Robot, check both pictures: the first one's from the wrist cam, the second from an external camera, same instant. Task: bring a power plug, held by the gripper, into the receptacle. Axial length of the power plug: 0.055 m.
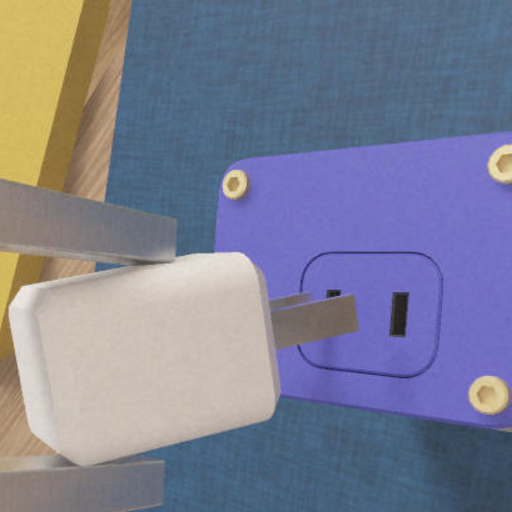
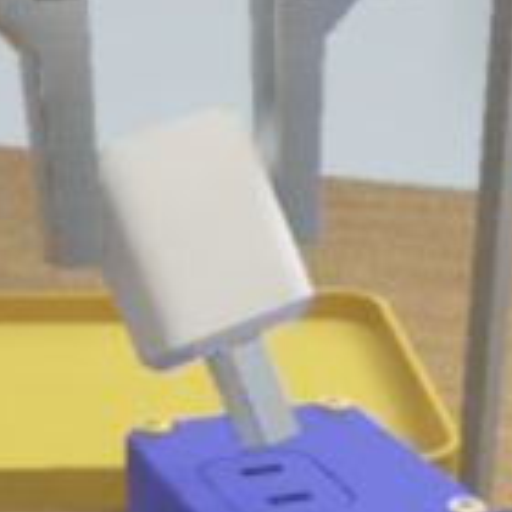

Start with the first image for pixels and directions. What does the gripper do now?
Swing the power plug's rear end 15° toward the top of the picture and 25° toward the viewer, pivoting on its tip. Move the power plug 3 mm toward the viewer. Then push it straight in.
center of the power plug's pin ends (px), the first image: [333, 310]
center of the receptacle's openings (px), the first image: [364, 312]
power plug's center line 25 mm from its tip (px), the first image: [205, 338]
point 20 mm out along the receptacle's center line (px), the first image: [302, 307]
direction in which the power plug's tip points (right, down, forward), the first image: [0.94, -0.20, 0.27]
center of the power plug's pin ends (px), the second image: [270, 444]
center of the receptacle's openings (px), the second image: [275, 483]
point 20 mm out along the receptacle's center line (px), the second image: [278, 372]
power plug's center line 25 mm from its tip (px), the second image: [215, 307]
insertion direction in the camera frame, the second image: [-0.01, 0.91, 0.41]
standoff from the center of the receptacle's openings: 6 mm
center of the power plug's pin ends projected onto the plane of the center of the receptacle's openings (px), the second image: [269, 478]
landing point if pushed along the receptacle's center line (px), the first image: [351, 311]
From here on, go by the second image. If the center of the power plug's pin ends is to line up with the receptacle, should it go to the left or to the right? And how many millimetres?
1 mm right
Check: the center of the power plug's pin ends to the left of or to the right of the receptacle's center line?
left
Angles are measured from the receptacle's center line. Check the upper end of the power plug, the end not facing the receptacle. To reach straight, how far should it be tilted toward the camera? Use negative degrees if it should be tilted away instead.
18°
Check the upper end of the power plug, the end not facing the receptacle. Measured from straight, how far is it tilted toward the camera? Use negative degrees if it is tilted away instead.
-18°
